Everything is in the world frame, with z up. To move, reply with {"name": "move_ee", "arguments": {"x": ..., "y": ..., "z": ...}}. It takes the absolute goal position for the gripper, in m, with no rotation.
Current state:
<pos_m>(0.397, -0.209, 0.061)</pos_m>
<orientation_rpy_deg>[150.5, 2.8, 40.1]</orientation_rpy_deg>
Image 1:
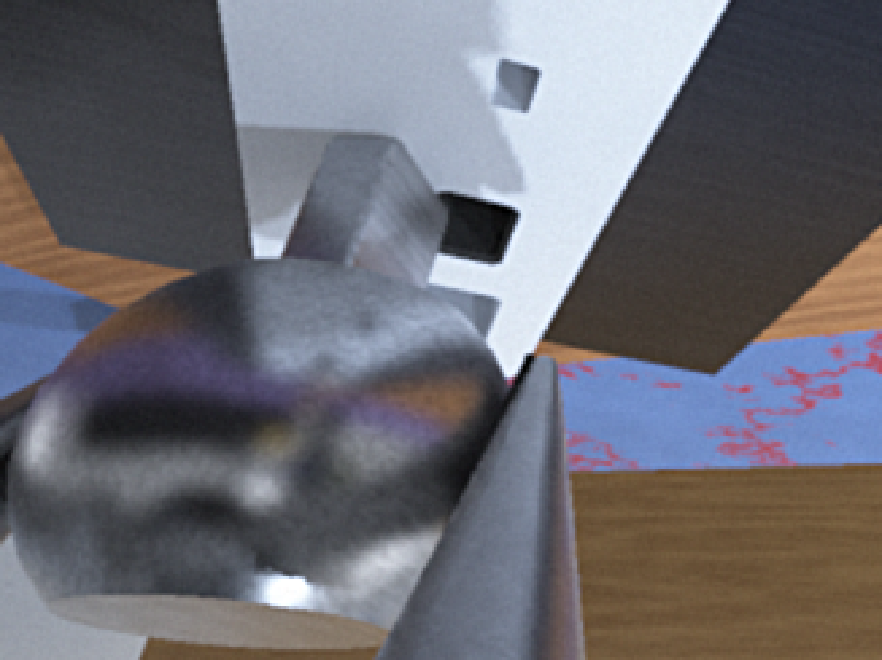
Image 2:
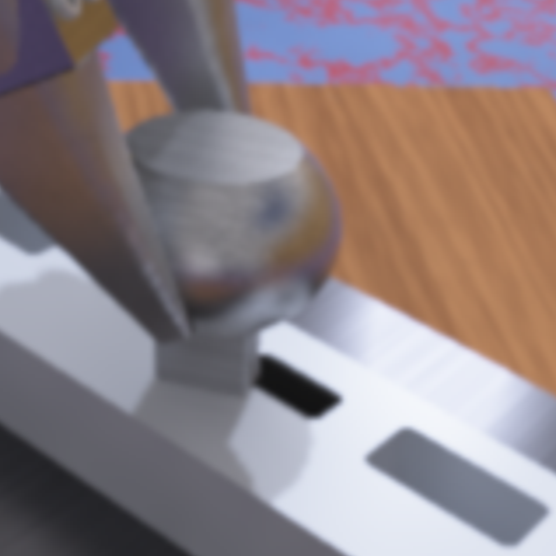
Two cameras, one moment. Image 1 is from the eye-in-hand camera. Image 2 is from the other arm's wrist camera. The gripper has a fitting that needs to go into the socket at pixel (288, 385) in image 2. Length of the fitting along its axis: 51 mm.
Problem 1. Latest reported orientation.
[150.5, 2.8, 40.1]

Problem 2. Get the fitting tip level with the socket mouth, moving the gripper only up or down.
{"name": "move_ee", "arguments": {"x": 0.397, "y": -0.209, "z": 0.060}}
